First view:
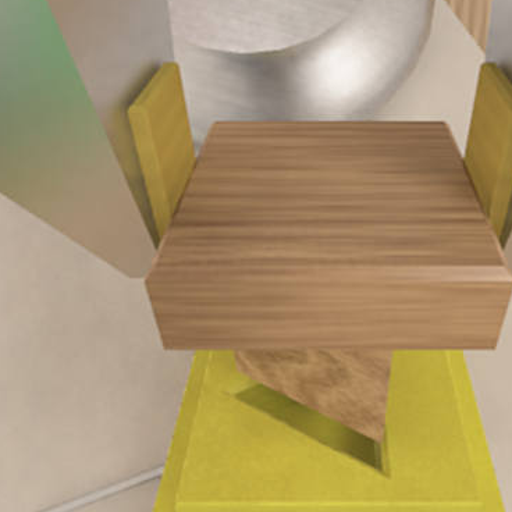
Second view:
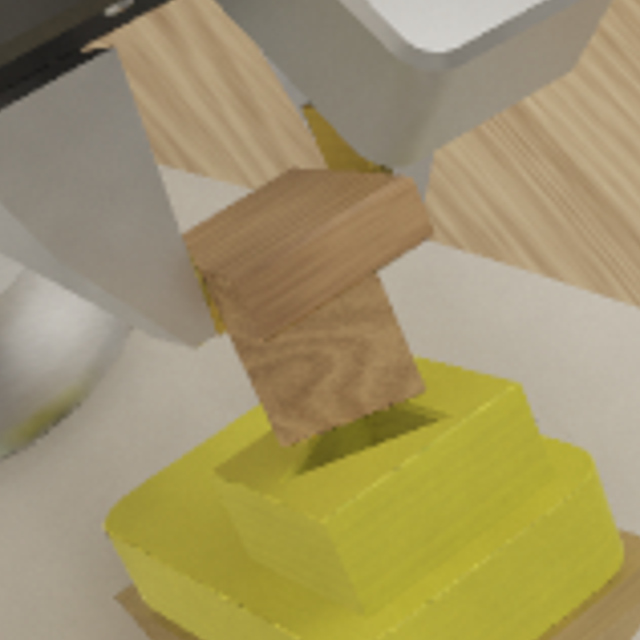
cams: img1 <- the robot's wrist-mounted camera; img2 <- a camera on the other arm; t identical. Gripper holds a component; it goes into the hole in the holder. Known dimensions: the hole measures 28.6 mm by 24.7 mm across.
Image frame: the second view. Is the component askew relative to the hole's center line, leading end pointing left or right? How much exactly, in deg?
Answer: 0 degrees
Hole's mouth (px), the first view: (328,390)
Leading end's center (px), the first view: (329,373)
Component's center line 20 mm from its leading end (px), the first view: (329,283)
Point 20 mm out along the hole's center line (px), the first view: (328,306)
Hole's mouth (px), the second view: (359,426)
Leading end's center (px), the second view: (350,403)
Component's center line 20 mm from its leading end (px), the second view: (306,305)
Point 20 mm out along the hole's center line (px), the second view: (316,329)
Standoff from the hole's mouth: 4.7 mm
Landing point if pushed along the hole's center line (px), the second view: (360,426)
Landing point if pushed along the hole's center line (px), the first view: (329,391)
